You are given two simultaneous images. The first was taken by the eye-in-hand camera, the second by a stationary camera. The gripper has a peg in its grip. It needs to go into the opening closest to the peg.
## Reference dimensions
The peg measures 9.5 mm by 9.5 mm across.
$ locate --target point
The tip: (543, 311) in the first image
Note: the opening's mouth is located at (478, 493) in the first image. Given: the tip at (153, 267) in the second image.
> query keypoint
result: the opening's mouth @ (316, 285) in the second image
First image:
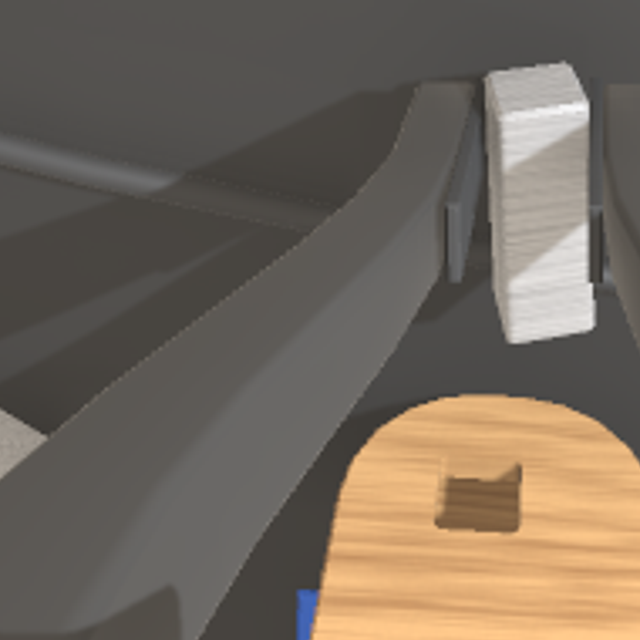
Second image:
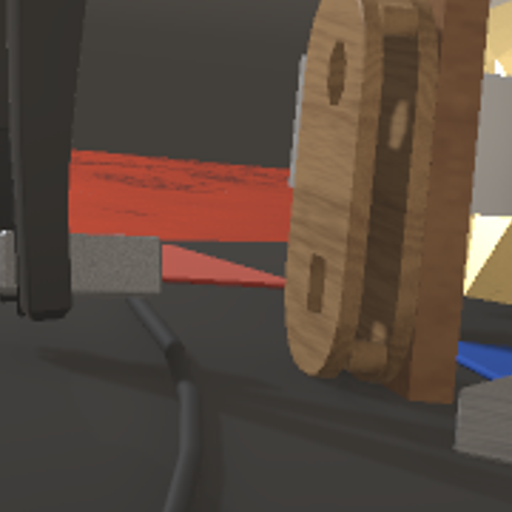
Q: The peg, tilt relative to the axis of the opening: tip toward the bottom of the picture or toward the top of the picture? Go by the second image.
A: Up
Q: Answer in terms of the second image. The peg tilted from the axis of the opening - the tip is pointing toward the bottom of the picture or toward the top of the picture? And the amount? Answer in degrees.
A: Up, 3°
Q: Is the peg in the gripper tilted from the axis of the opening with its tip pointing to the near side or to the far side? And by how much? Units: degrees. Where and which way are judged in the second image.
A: Far side, 7°
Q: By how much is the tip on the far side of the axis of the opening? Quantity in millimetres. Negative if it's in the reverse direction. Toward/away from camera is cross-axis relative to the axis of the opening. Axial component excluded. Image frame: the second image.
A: 5.0
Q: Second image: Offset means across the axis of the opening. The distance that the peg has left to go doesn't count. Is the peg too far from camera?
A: Yes
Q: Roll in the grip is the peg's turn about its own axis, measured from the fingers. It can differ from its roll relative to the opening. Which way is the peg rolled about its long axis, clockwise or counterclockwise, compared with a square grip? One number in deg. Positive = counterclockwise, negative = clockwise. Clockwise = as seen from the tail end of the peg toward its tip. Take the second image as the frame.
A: 14
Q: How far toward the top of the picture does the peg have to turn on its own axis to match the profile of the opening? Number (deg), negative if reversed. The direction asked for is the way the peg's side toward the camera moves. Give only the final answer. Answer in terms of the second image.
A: -12
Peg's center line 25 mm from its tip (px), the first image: (536, 107)
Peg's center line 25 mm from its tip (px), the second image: (8, 262)
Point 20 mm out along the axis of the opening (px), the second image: (198, 274)
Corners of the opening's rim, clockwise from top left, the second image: (311, 252), (326, 259), (321, 319), (306, 311)
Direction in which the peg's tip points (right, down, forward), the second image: [0.97, 0.08, 0.24]
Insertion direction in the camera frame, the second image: [0.99, 0.11, 0.12]
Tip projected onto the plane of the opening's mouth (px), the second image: (308, 282)
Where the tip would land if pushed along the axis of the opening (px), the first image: (522, 496)
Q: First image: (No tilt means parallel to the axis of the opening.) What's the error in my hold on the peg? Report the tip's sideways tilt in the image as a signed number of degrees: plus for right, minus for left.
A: 7°
